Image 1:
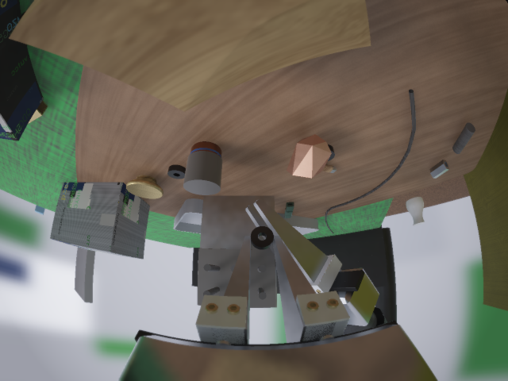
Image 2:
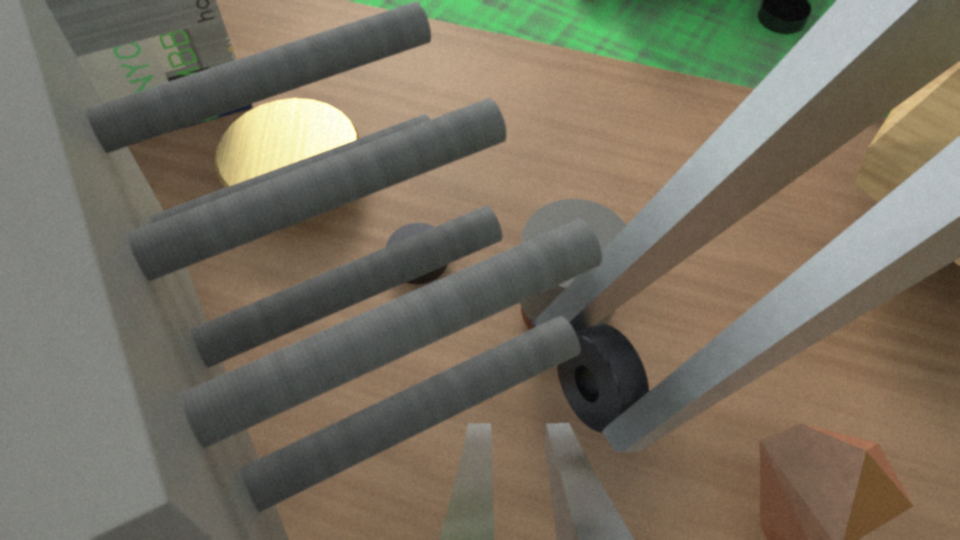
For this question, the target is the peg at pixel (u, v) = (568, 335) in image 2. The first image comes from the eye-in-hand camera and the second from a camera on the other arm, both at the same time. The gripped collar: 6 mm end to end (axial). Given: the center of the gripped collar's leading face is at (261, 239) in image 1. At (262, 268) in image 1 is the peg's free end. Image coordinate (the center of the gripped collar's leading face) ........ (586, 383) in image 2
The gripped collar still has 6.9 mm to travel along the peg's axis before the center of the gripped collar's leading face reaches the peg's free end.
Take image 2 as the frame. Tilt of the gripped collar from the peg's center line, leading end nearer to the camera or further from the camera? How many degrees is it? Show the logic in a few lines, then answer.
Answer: Leading end at (586, 383)
10 mm back along its center line: (628, 366)
If it were straight, that would be at (632, 360)
The difference has a component of 4.4 px further from the camera
At about 2.05 px/mm, that's 4.4 / 2.05 = 2.1 mm
Its rear end leans asin(2.1 / 10) = 12° that way, so its leading end points nearer to the camera
Answer: nearer, 12 deg

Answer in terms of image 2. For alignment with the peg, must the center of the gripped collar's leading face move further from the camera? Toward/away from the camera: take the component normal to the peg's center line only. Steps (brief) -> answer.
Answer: Leading end at (586, 383), peg at (568, 335)
Gap along the axis ≈ 6.9 mm
Pushed straight on, it lands at (554, 400)
Its miss has a component of 42.1 px further from the camera
Scale that way ≈ 1.8 px/mm
Offset = 42.1 / 1.8 = 23.4 mm
Answer: no

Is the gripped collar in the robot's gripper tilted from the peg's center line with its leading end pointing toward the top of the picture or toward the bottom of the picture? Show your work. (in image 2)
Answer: Leading end at (586, 383)
10 mm back along its center line: (628, 366)
If it were straight, that would be at (632, 360)
The difference has a component of 4.1 px toward the bottom of the picture
At about 5.48 px/mm, that's 4.1 / 5.48 = 0.7 mm
Its rear end leans asin(0.7 / 10) = 4° that way, so its leading end points toward the top of the picture
Answer: up

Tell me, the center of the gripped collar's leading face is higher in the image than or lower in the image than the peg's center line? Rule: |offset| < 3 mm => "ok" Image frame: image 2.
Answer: lower
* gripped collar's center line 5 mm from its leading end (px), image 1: (262, 237)
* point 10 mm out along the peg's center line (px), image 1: (262, 268)
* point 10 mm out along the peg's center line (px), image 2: (623, 308)
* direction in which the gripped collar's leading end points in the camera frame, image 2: [-0.86, 0.26, -0.45]
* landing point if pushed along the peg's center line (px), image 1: (261, 240)

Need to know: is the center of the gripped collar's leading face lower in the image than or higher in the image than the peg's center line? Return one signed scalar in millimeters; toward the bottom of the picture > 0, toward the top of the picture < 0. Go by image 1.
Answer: -24.9

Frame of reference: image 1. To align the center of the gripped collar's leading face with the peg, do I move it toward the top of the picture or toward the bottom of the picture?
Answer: down
